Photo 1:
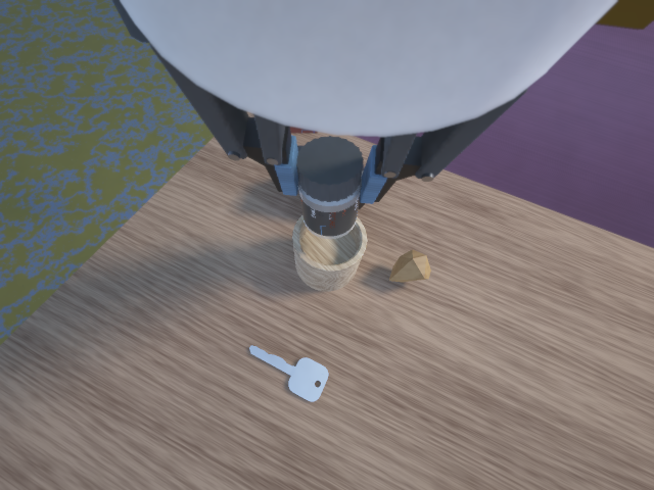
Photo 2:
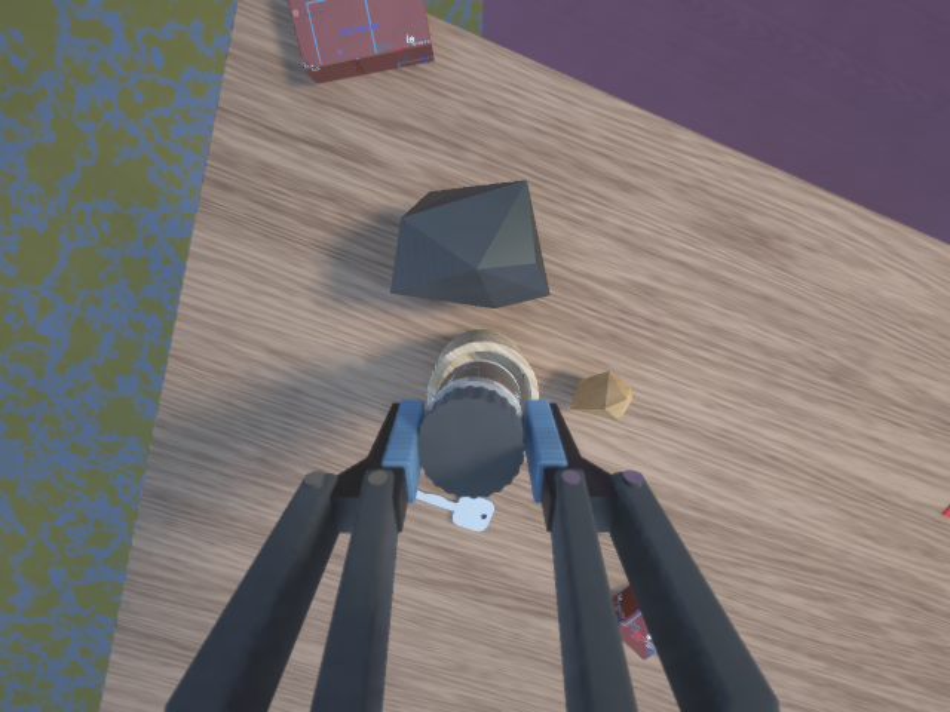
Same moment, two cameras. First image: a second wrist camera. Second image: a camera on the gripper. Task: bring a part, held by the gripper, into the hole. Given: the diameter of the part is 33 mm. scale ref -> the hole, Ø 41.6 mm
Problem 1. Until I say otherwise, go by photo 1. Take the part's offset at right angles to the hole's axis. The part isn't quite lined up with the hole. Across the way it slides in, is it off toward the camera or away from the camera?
away
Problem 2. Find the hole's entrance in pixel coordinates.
(330, 236)
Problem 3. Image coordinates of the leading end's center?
(330, 218)
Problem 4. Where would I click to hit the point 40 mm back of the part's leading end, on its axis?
(329, 171)
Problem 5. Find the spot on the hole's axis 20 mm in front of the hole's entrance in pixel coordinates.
(332, 219)
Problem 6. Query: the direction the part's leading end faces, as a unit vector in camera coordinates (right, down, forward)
[0.01, 0.46, 0.89]
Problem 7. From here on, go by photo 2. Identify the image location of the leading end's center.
(480, 397)
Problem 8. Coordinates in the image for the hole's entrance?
(482, 396)
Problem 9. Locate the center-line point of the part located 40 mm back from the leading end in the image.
(472, 437)
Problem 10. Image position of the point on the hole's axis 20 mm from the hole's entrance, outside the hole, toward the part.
(484, 412)
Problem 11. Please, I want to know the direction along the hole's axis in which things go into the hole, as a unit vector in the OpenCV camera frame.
[-0.01, -0.22, 0.97]
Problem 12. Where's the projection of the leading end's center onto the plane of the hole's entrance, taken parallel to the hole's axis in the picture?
(479, 387)
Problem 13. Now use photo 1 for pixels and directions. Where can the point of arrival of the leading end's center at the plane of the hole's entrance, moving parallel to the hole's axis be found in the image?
(328, 230)
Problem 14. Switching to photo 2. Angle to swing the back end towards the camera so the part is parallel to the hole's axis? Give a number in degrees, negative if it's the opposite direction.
0
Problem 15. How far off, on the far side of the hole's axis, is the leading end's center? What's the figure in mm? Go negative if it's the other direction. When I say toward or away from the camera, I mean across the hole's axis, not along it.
-4.5
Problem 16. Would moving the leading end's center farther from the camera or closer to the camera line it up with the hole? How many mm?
farther, 4.5 mm
